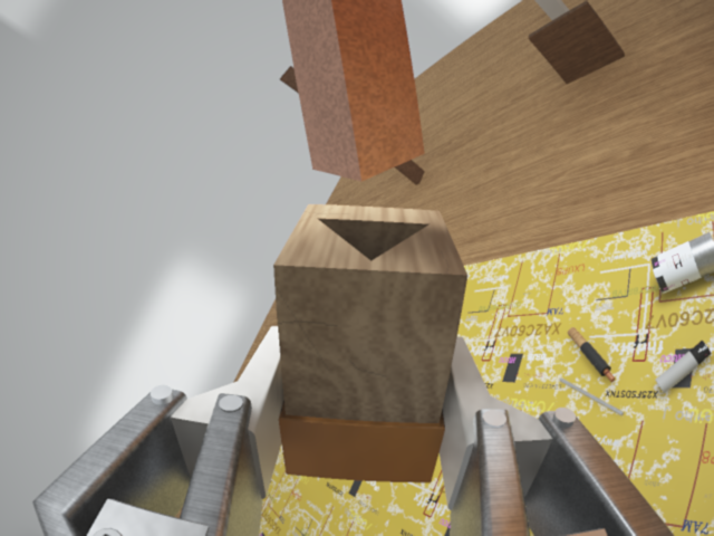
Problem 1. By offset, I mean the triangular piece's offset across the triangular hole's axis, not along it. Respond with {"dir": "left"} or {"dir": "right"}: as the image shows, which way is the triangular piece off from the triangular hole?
{"dir": "left"}
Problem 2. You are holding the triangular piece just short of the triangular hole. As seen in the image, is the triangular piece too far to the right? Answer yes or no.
No
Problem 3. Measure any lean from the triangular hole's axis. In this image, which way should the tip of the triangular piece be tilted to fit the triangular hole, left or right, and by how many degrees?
Left, 11.1 degrees
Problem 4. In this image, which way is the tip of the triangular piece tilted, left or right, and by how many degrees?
Right, 11.1 degrees
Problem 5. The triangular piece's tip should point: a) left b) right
a
